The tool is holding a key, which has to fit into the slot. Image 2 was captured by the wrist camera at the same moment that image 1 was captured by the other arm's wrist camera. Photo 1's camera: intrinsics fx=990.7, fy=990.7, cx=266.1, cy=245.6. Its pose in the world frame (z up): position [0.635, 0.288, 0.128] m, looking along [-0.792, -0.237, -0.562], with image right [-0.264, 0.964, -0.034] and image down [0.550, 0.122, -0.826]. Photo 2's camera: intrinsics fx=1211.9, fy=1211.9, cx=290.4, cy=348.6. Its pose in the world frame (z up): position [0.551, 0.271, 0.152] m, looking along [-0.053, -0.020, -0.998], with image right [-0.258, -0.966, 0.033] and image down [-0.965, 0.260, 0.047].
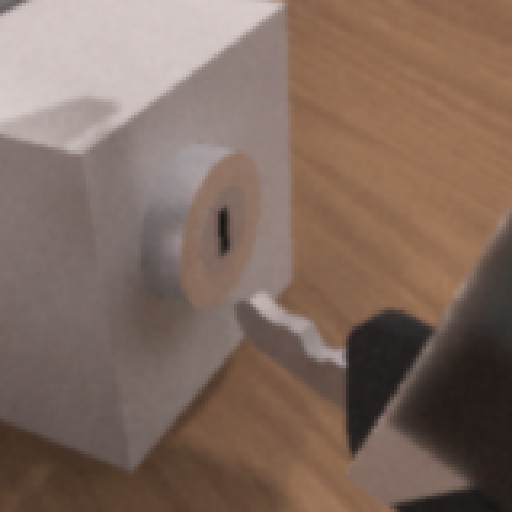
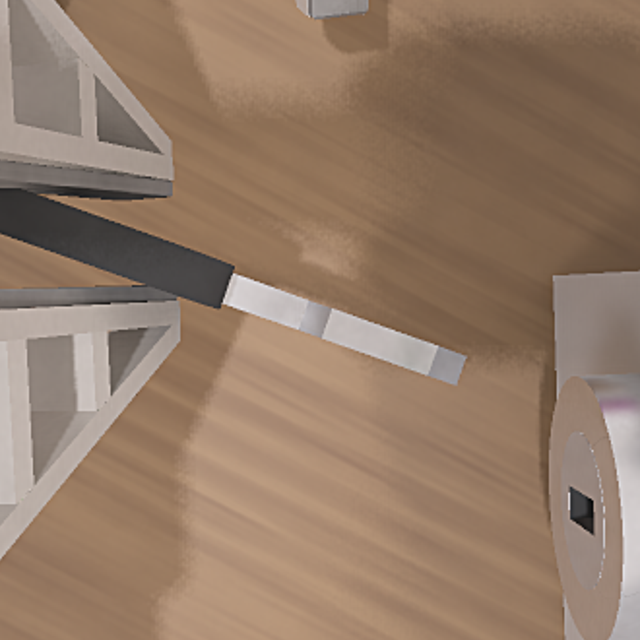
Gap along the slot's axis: 9.6 mm
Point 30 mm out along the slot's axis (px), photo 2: [223, 527]
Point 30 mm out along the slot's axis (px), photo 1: [427, 286]
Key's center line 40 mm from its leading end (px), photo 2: [5, 209]
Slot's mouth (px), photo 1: [223, 231]
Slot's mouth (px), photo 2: [581, 509]
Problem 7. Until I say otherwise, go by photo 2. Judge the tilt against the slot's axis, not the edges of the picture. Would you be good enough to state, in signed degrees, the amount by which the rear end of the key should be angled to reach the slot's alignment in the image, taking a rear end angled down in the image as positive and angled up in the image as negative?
+22°
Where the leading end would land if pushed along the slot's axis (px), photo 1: [178, 288]
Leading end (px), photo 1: [242, 307]
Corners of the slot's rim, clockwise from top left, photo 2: [569, 485], [594, 500], [595, 536], [570, 518]
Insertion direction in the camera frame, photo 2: [1.00, -0.04, 0.03]
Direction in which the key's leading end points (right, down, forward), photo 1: [-0.64, -0.39, 0.66]
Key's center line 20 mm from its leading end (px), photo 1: [352, 382]
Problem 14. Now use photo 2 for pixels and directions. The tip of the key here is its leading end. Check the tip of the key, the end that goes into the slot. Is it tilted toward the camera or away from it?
Away from it
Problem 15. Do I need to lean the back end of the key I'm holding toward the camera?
No.
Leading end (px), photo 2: [458, 370]
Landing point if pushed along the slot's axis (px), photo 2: [571, 364]
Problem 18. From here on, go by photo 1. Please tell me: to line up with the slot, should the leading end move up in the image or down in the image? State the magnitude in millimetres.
Up, 9.0 mm
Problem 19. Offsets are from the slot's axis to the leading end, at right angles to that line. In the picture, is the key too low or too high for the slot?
It's too low in the picture.
